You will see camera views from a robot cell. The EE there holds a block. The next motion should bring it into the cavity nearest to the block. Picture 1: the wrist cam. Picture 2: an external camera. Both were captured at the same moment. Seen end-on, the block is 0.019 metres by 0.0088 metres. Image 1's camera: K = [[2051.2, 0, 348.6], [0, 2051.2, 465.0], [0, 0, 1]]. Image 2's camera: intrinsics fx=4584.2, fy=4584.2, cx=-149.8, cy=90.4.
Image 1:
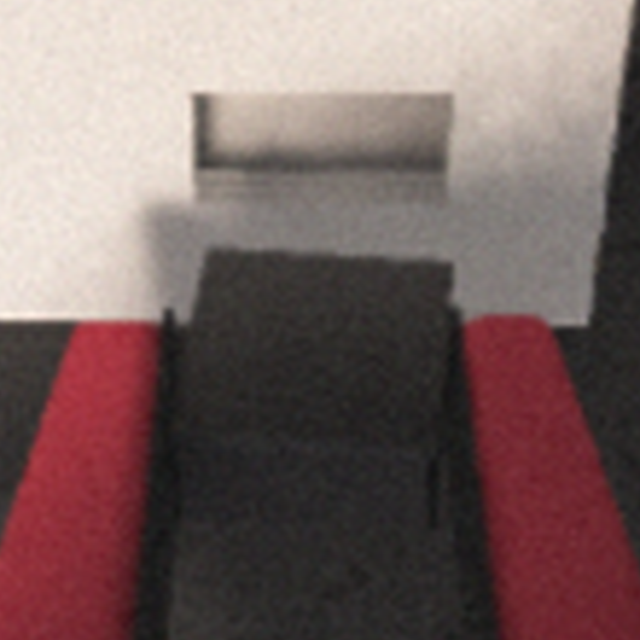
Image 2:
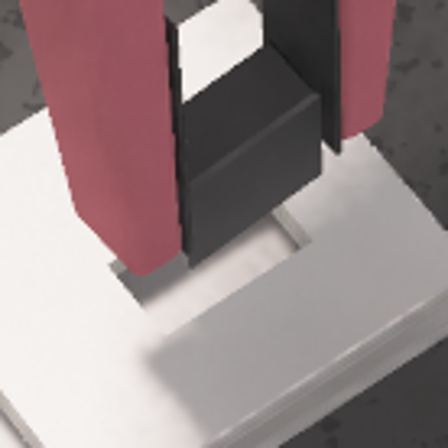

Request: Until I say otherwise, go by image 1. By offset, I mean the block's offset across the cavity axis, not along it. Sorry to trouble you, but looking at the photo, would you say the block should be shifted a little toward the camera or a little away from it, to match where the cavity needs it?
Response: toward
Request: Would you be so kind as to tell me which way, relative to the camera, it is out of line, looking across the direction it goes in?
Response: Away from the camera
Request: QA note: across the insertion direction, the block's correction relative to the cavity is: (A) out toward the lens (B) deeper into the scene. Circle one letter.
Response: A
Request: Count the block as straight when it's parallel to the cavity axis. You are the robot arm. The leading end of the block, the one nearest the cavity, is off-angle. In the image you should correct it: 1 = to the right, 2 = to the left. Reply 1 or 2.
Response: 2
